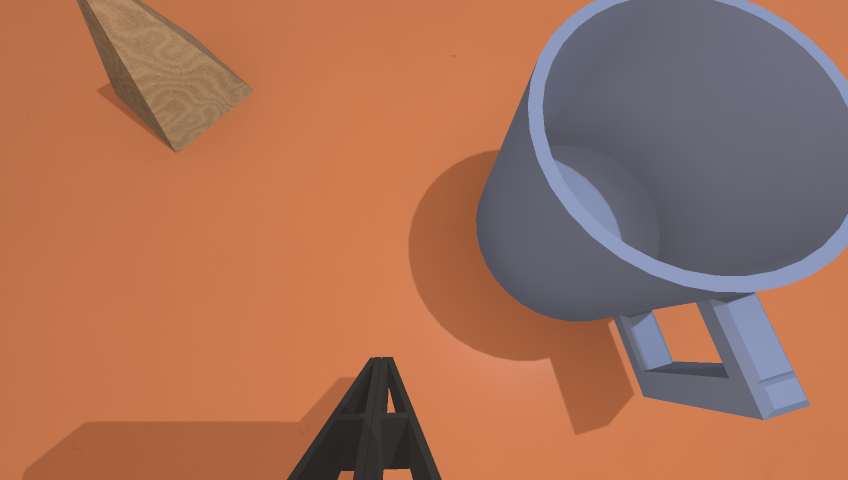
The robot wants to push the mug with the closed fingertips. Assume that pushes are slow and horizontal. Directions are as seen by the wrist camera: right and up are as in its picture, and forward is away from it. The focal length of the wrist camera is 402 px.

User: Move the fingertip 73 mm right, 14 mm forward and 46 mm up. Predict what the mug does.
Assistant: It slides along with almost no turn.

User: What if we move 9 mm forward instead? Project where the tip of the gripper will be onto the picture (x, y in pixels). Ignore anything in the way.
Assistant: [385, 361]

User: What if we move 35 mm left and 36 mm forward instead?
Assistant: [302, 340]

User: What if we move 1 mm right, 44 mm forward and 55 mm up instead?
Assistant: [395, 201]
